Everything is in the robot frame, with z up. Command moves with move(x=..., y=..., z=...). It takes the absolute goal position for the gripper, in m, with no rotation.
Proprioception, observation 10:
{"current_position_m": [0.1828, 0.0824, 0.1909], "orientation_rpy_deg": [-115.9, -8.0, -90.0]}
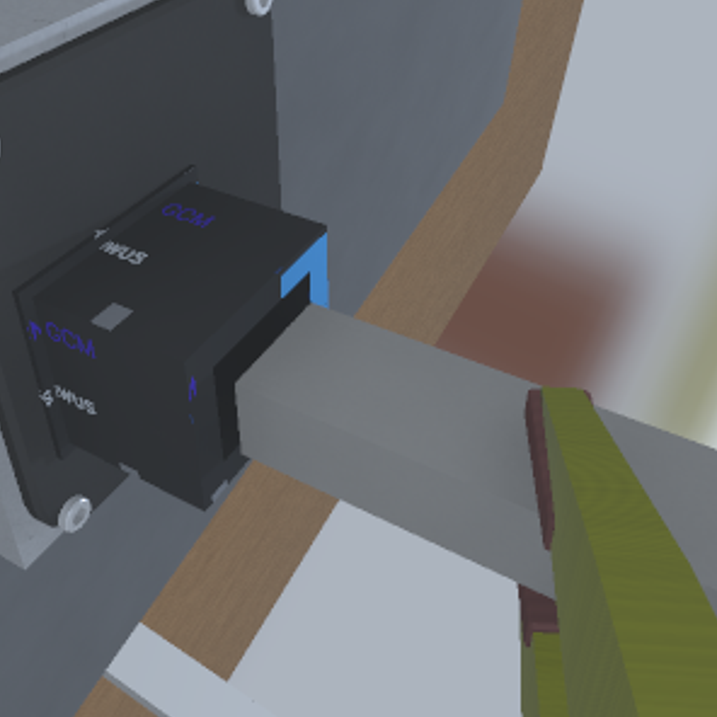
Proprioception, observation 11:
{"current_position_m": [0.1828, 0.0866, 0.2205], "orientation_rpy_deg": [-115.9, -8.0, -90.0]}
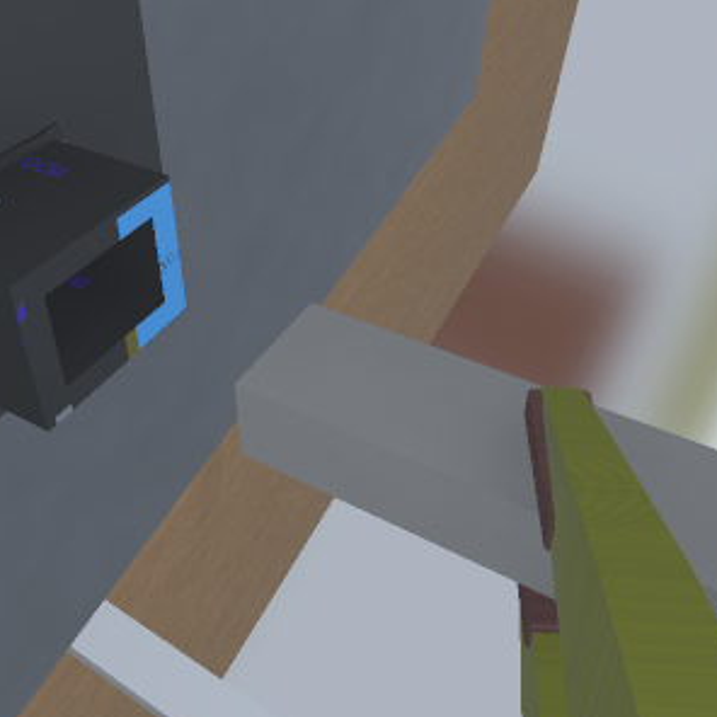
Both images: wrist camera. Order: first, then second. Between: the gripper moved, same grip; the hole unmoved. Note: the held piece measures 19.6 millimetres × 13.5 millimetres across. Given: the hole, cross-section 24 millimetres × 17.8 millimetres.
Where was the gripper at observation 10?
[0.1828, 0.0824, 0.1909]
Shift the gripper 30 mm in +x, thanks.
move(x=0.2128, y=0.0866, z=0.2205)
